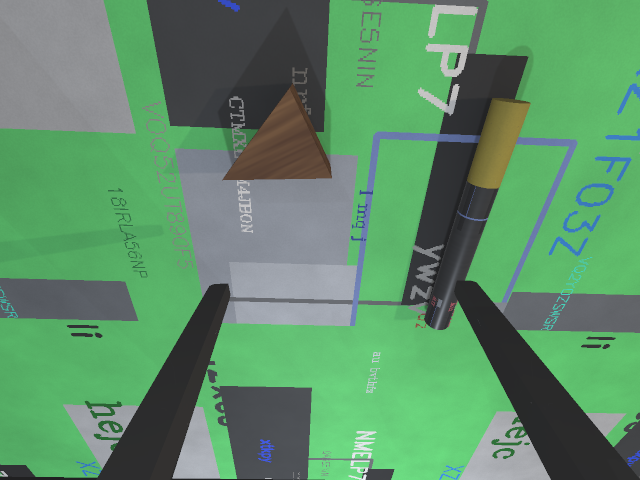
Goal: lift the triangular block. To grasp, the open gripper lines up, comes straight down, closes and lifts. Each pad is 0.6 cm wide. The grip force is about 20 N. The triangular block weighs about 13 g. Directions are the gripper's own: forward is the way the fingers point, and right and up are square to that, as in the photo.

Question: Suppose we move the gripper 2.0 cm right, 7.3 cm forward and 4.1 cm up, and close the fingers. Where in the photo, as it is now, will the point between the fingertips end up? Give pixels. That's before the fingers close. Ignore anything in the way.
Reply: [375, 120]

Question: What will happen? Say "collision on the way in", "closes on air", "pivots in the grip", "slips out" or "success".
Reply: collision on the way in
